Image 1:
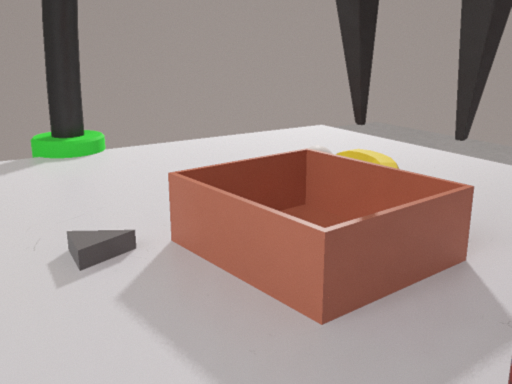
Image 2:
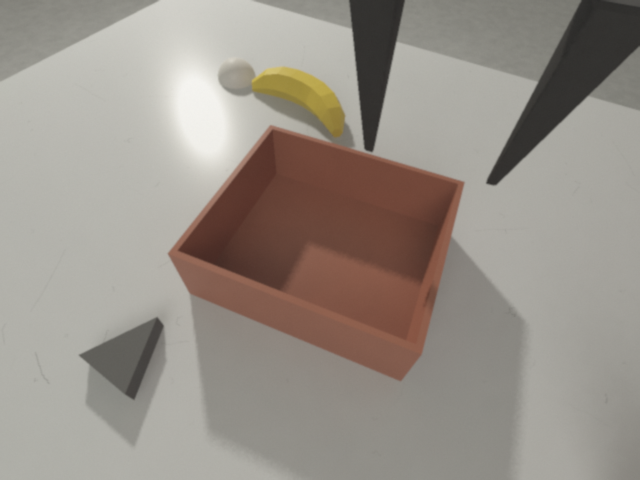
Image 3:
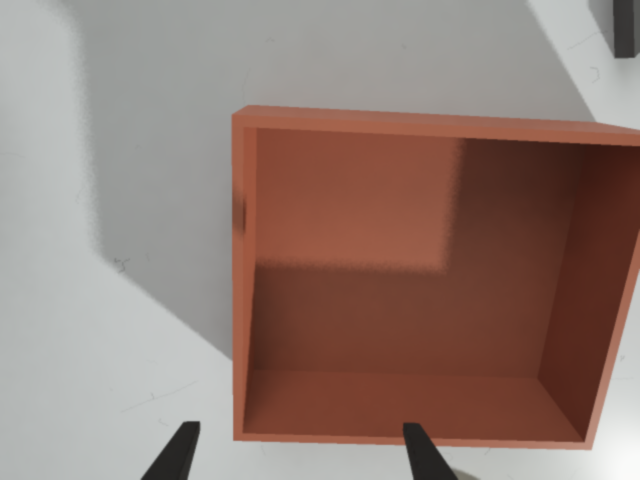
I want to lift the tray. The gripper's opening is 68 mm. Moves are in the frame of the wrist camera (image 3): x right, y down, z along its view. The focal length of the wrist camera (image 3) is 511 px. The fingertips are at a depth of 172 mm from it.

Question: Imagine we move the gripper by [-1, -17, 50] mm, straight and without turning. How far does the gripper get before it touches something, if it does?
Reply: All the way

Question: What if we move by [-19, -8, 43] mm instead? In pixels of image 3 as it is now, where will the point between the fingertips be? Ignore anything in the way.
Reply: [259, 370]

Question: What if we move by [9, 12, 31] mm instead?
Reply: [328, 427]

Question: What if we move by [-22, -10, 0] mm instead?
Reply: [236, 396]

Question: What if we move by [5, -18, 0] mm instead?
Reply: [315, 371]
